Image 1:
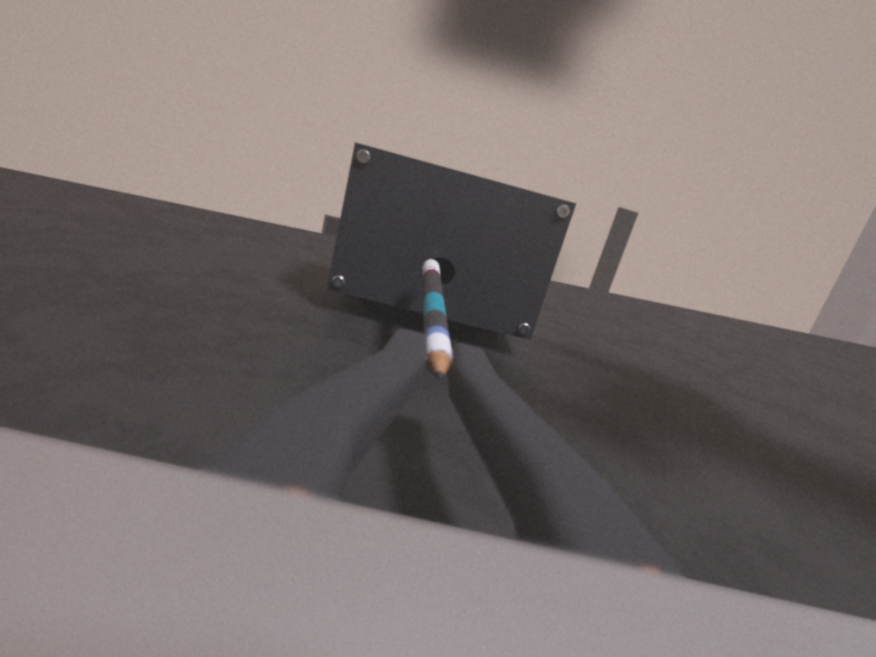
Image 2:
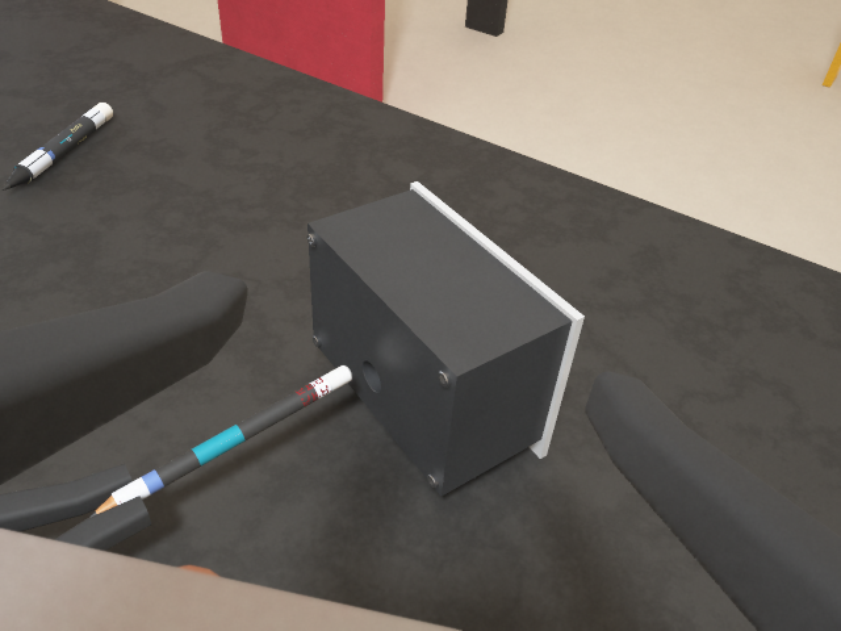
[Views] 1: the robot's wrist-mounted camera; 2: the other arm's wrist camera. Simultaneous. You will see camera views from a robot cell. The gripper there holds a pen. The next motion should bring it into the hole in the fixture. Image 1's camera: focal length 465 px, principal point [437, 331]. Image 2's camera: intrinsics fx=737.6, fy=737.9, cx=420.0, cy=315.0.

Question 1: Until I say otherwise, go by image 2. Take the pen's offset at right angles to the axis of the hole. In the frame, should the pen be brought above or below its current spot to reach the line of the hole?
Below

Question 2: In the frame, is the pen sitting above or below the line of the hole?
Above

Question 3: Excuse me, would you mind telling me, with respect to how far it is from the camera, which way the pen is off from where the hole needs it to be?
Too far from the camera

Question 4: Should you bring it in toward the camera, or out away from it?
In toward the camera

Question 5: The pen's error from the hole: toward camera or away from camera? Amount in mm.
Away from camera, 1 mm.

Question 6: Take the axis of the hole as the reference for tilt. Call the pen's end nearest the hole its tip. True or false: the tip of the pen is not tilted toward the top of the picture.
False

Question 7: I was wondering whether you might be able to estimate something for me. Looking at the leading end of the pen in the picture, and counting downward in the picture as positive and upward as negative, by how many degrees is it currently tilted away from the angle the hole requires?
-5.3°

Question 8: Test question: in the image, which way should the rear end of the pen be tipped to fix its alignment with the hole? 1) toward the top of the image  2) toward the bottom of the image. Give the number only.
1
